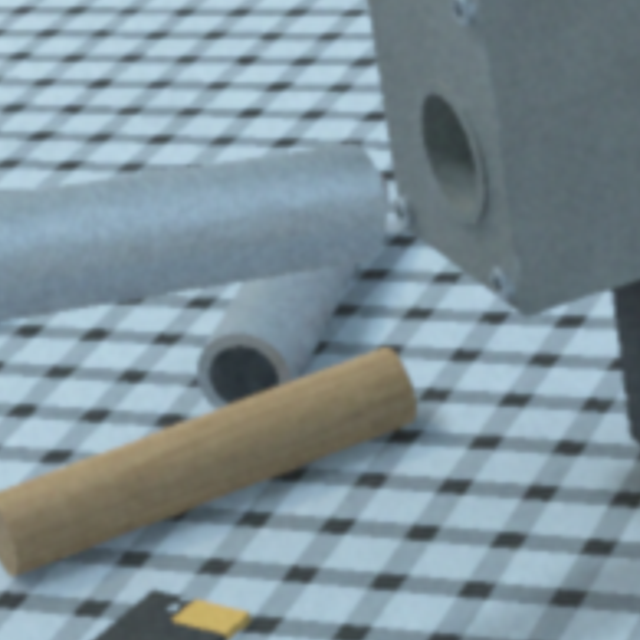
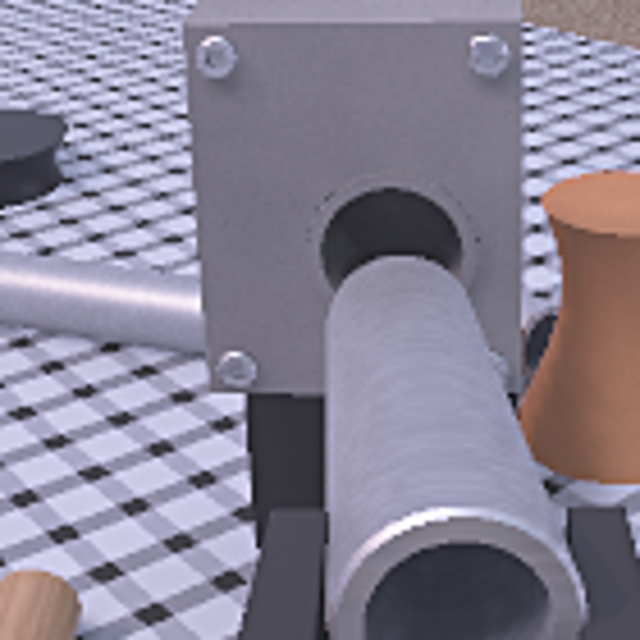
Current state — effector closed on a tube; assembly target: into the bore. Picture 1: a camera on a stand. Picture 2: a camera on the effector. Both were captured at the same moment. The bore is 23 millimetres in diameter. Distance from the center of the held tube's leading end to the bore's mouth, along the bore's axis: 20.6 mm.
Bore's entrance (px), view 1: x=449, y=152
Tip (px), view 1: x=356, y=202
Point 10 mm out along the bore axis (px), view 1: x=400, y=168
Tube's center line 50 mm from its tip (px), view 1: x=109, y=241
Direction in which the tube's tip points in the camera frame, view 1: [0.87, -0.10, 0.48]
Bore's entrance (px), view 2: x=391, y=254
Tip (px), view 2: x=401, y=326
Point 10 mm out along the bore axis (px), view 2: x=389, y=279
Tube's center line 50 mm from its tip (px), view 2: x=422, y=438
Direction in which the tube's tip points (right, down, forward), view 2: [-0.06, -0.04, 1.00]
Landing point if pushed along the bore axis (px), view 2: x=405, y=271
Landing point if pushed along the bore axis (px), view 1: x=456, y=170
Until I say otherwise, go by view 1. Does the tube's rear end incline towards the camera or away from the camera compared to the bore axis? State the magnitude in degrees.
Towards, 9°
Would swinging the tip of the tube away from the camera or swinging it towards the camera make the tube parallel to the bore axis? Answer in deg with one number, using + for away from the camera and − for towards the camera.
-9
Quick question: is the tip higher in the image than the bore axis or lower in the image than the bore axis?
Lower
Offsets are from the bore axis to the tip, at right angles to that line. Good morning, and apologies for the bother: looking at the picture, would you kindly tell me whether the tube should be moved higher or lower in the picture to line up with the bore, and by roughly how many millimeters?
Higher, by 3.6 mm
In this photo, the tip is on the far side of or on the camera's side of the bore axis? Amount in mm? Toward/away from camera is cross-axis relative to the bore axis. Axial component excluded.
Camera's side, 0.7 mm
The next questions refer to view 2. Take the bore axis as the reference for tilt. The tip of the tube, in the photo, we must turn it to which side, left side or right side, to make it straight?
right
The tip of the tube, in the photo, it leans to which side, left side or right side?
left
